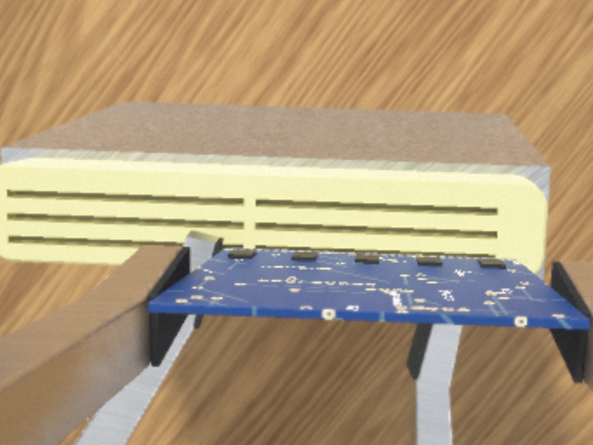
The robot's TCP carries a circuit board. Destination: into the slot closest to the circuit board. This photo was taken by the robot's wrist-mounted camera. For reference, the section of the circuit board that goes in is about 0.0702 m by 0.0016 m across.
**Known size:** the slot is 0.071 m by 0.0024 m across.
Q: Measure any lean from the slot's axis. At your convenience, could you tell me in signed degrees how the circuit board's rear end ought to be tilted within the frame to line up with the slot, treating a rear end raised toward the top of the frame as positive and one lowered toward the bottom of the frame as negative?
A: -4°

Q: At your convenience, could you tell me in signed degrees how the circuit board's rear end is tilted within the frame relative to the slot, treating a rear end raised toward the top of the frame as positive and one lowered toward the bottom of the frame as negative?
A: +4°

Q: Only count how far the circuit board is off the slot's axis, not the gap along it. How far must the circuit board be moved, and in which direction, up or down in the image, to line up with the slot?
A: 1.6 mm down

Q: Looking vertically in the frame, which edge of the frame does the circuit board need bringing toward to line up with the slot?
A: The bottom edge

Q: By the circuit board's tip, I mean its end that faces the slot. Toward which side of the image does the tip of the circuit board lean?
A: Left

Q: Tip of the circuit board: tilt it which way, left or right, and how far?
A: 2° to the right
